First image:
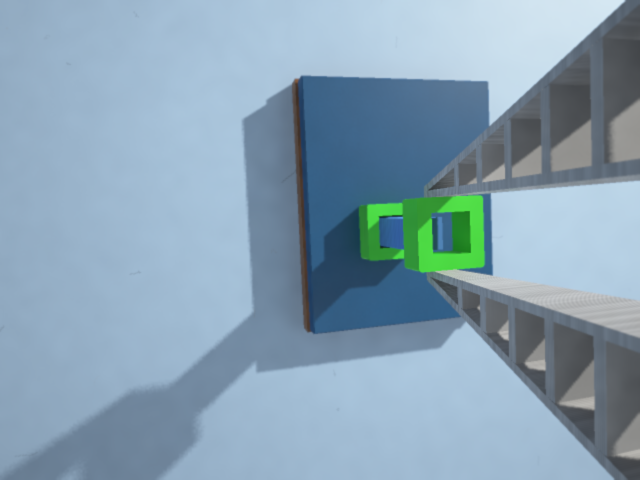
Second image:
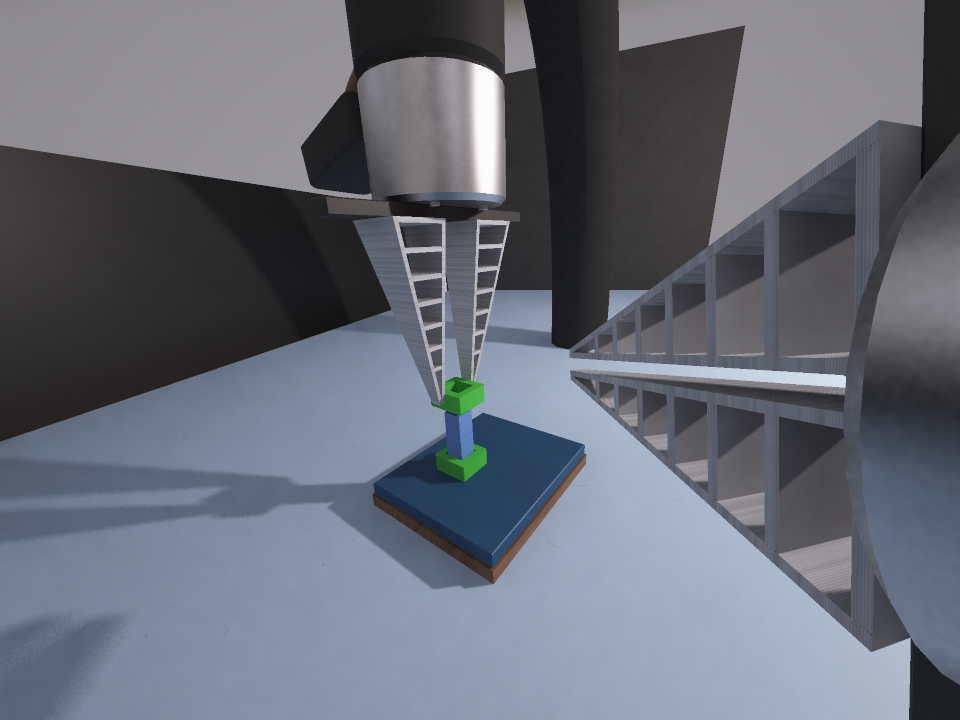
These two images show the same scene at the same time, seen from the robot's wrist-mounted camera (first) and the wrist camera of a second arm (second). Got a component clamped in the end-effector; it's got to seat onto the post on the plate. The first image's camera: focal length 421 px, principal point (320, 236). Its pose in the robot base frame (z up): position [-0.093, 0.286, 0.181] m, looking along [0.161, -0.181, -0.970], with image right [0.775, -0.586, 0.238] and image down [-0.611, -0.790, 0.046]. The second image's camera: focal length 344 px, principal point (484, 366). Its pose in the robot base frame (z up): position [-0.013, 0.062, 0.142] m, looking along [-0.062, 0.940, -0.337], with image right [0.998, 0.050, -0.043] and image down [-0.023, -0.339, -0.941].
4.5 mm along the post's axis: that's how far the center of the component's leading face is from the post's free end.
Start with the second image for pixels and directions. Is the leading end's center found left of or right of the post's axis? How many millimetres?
Right, 1 mm
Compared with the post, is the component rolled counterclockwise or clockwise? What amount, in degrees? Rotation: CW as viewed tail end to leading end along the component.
0.0°
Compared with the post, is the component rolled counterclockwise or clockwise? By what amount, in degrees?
0.0°
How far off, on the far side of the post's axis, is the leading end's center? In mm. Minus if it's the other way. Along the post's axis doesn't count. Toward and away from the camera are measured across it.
+1
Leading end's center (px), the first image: (434, 232)
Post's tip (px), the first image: (427, 234)
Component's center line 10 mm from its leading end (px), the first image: (450, 233)
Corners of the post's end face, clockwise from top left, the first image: (412, 218), (442, 216), (443, 249), (413, 251)
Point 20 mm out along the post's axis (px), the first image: (460, 236)
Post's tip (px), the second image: (457, 410)
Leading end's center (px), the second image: (458, 403)
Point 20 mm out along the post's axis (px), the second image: (455, 378)
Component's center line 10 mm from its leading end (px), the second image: (457, 387)
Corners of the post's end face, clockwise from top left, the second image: (444, 412), (457, 404), (471, 409), (458, 417)
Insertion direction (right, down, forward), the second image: [0.04, 0.94, 0.34]
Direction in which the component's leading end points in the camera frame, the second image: [0.04, 0.94, 0.34]
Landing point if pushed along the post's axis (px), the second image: (458, 410)
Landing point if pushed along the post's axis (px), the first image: (427, 231)
